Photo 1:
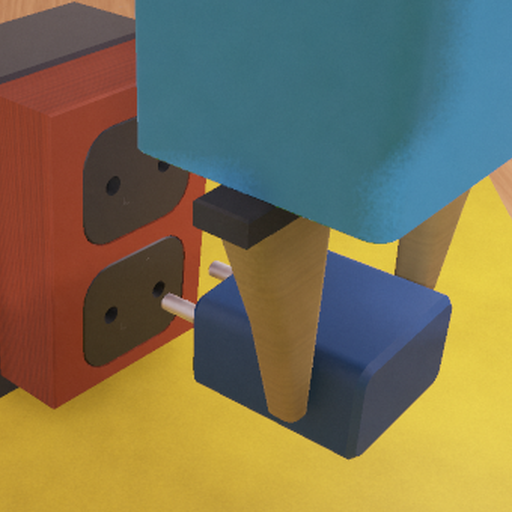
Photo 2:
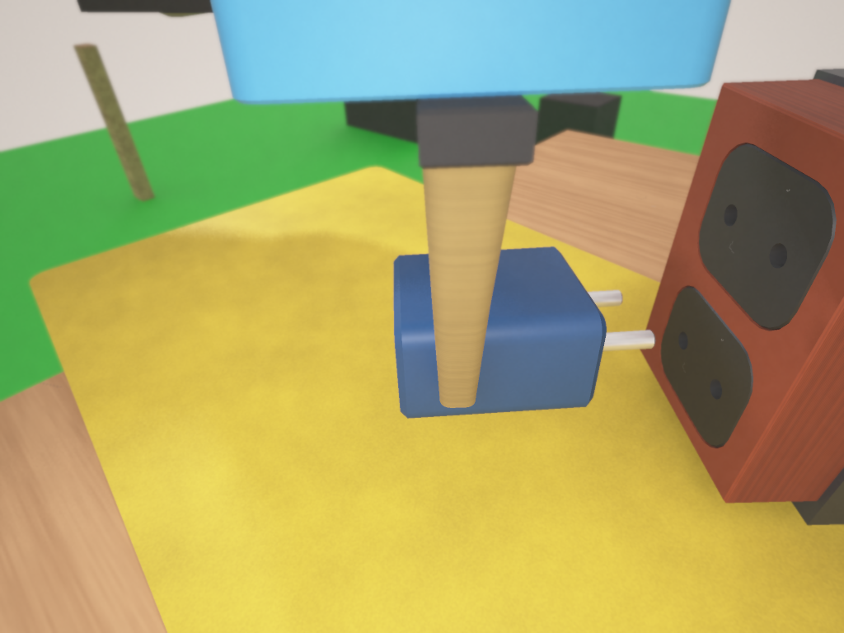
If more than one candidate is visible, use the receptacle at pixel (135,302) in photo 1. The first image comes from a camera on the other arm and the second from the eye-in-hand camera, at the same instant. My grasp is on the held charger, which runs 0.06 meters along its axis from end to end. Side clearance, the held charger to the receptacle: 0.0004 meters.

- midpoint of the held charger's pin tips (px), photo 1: x=189, y=283
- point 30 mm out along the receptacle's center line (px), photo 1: x=219, y=346
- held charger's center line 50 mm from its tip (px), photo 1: x=364, y=361
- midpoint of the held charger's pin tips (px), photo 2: x=634, y=317
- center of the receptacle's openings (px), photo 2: x=698, y=363
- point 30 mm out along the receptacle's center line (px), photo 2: x=586, y=366
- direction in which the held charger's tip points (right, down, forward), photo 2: [1.00, -0.06, 0.02]
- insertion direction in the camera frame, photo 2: [1.00, -0.03, -0.01]
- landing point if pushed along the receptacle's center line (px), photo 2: x=714, y=314
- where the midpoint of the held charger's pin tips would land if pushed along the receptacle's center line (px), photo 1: x=132, y=256

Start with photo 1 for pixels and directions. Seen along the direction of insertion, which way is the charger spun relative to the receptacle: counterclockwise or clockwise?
It's spun counterclockwise.

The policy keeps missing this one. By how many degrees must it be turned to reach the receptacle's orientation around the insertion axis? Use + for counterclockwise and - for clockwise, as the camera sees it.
-4°

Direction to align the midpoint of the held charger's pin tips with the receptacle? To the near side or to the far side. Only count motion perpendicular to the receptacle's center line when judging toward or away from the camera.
far side

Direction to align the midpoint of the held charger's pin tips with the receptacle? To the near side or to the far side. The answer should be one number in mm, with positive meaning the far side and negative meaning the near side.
10.8

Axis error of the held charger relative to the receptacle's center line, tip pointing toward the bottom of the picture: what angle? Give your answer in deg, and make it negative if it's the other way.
2

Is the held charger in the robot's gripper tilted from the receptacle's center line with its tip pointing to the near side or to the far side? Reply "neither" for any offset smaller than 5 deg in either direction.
neither

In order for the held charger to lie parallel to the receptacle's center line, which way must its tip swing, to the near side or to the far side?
far side

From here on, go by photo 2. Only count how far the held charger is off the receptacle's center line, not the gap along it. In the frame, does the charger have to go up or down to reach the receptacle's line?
It has to go down in the frame.

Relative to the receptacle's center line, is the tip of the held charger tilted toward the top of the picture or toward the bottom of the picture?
up

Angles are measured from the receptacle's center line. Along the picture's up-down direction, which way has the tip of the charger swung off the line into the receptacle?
Upward
